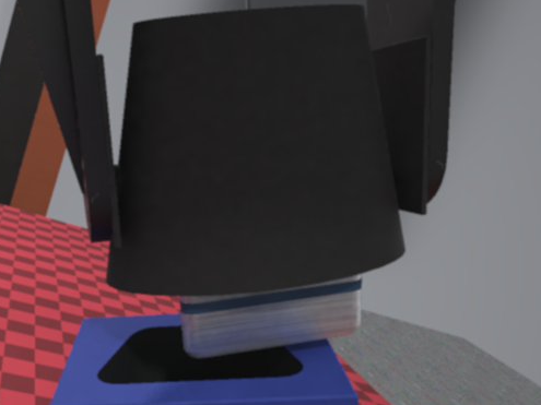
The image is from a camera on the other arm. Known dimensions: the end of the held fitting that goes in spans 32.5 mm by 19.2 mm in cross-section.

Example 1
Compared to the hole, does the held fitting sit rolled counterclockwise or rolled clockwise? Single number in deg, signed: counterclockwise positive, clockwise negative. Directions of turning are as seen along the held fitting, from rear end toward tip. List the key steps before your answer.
Across its tip, its midline runs from x=181, y=338 to x=335, y=314
Matched to the hole, that would run from x=179, y=331 to x=341, y=321
So it's rolled about 12° counterclockwise
=> 12

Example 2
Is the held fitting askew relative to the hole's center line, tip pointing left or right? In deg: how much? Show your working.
Tip at x=259, y=326
50 mm back along its center line: x=250, y=46
If it were straight, that would be at x=255, y=45
The difference has a component of 4.6 px left
At about 6.21 px/mm, that's 4.6 / 6.21 = 0.7 mm
Its rear end leans asin(0.7 / 50) = 1° that way, so its tip points right
=> right, 1°

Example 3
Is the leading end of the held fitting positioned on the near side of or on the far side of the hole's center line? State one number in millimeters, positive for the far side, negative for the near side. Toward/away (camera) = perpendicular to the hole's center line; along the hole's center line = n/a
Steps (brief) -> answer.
Tip at x=259, y=326, hole at x=198, y=350
Gap along the axis ≈ 2.9 mm
Pushed straight in, it lands at x=260, y=339
Its miss has a component of 9.0 px to the far side
Scale that way ≈ 2.39 px/mm
Offset = 9.0 / 2.39 = 3.8 mm
=> 3.8

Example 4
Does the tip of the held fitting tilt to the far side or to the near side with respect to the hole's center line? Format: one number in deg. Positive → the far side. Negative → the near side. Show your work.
If it were straight, the held fitting would be seen about 65° from end-on
It's seen about 66° from end-on
Its rear end leans 66 - 65 = 1° to the far side, so its tip points to the near side
=> -1
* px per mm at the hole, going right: 5.3
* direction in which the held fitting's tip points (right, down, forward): [0.08, 0.95, 0.31]
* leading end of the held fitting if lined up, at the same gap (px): x=197, y=336
